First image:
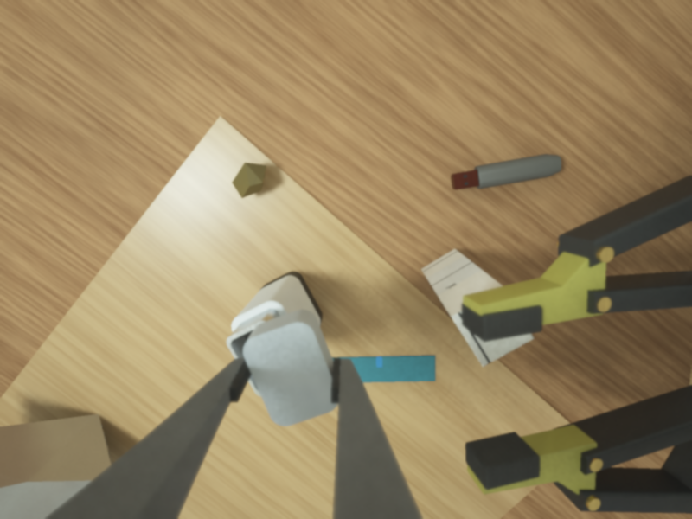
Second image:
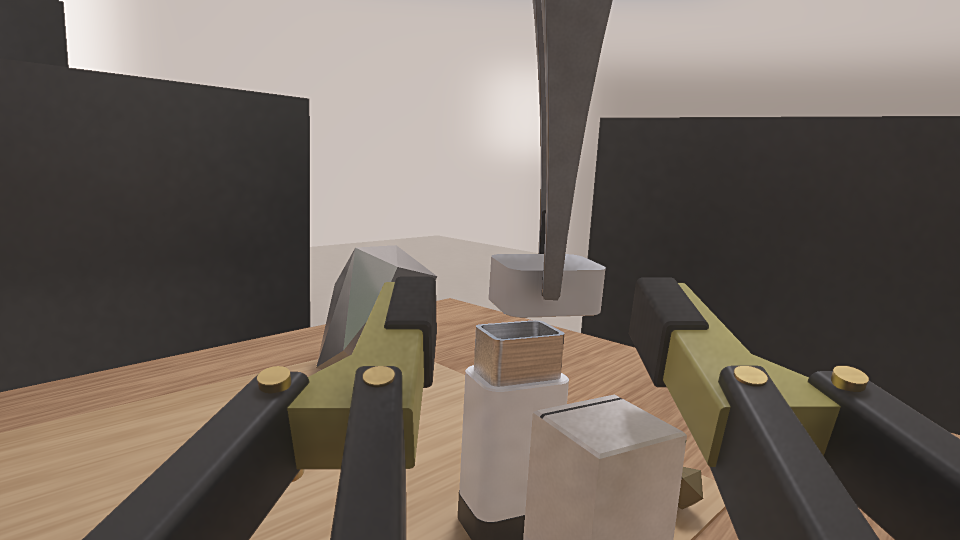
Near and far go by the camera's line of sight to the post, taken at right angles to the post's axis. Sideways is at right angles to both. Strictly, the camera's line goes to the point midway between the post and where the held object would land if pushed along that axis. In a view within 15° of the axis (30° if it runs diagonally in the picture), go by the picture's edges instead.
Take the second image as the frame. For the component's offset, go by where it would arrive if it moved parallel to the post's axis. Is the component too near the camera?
Yes

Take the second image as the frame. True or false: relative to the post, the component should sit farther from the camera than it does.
True

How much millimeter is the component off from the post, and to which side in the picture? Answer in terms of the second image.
7.1 mm to the right

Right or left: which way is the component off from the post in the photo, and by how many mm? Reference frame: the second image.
Right, 7.1 mm

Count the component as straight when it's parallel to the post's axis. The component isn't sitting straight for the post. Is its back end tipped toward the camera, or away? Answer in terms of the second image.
Toward

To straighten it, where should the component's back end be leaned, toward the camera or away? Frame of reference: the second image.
It should be leaned away from the camera.

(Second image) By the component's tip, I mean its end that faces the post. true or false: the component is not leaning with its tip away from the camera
false
